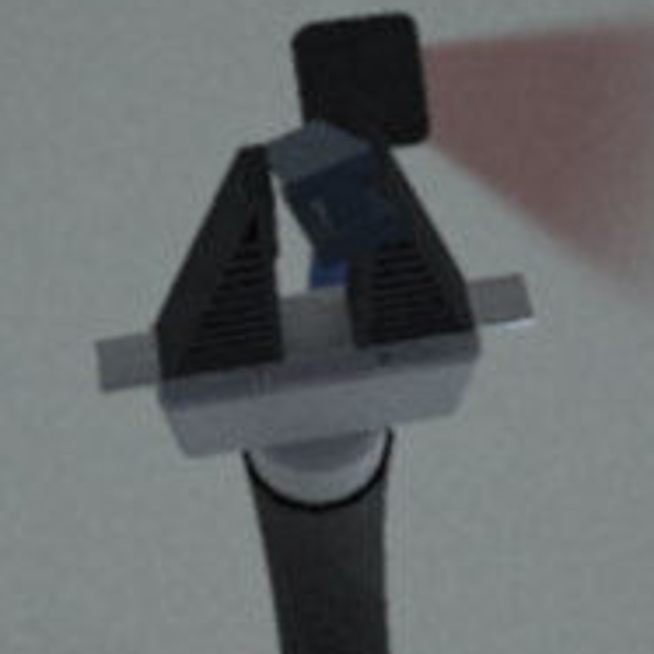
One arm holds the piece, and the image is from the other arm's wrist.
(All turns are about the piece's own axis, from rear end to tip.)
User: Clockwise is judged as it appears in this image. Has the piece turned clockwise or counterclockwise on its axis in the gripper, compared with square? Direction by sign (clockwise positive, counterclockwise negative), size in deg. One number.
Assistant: -16

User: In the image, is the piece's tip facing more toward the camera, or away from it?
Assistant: Toward
